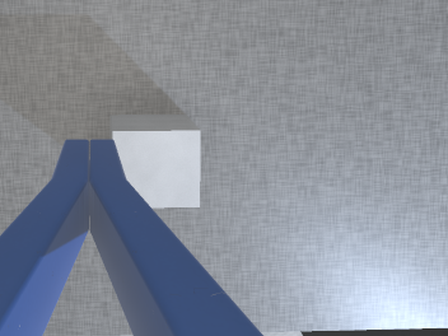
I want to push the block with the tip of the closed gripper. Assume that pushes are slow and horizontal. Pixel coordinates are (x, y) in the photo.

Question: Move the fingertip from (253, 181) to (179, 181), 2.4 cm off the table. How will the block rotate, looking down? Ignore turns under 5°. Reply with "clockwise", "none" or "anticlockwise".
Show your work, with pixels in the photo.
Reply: In the photo, it goes mostly left.
The center of mass is at (152, 158).
The push's line passes below the center of mass.
Pushing left, below the center of mass, turns it clockwise.
Answer: clockwise
